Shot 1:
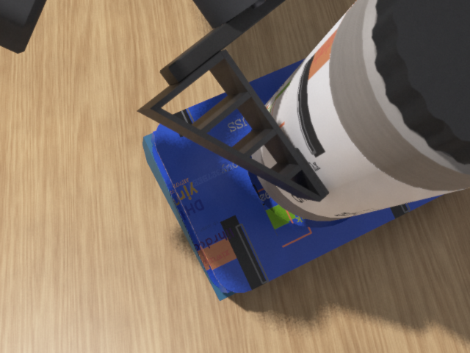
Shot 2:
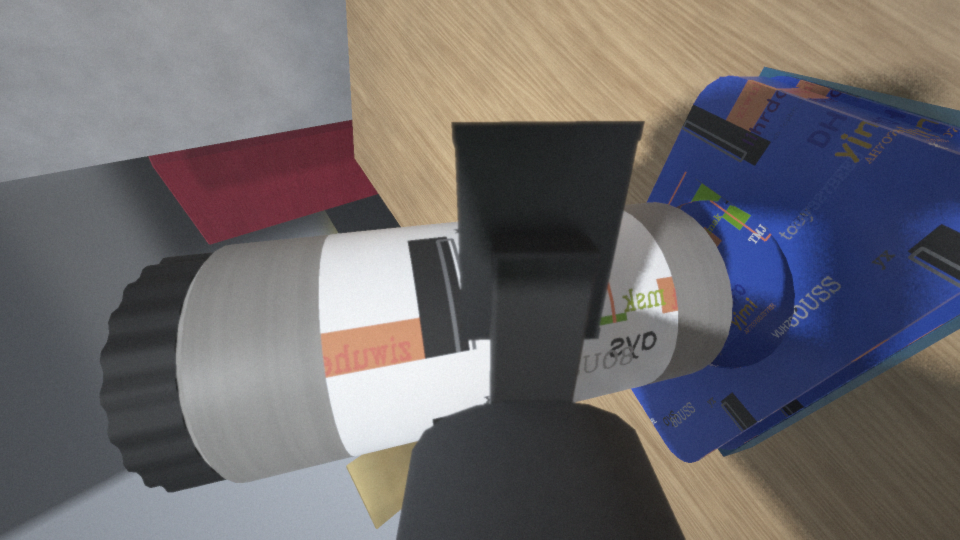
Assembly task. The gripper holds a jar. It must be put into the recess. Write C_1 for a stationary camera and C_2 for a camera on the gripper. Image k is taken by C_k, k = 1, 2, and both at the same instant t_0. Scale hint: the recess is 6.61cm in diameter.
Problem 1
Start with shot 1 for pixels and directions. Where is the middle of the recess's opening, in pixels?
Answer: (314, 158)
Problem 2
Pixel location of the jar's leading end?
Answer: (319, 150)
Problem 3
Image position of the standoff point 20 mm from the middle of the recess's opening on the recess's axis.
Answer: (327, 150)
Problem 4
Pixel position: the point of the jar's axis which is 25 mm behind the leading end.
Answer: (338, 138)
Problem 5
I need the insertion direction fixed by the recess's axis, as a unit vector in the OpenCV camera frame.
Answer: [-0.17, 0.15, 0.97]
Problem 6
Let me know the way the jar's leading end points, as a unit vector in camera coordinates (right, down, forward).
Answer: [-0.18, 0.14, 0.97]
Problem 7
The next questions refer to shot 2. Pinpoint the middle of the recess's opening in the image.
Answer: (699, 284)
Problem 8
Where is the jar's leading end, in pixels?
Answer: (655, 287)
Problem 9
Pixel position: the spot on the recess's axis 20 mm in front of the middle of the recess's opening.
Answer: (657, 291)
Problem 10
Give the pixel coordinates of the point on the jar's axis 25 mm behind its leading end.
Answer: (595, 297)
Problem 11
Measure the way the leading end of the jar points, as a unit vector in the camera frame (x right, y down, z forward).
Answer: [0.97, -0.13, 0.23]
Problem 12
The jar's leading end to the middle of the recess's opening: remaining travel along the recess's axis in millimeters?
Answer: 24.1 mm
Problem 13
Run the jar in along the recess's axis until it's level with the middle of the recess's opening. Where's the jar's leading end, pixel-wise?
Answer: (707, 278)
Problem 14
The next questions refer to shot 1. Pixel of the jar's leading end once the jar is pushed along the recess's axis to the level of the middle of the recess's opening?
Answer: (305, 160)
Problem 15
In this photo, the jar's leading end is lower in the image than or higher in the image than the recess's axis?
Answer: lower
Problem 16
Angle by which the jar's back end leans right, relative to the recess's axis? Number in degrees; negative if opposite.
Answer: 1
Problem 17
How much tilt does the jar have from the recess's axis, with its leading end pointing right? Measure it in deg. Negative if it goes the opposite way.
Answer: -1
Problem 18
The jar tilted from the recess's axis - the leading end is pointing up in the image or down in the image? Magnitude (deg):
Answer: 0°
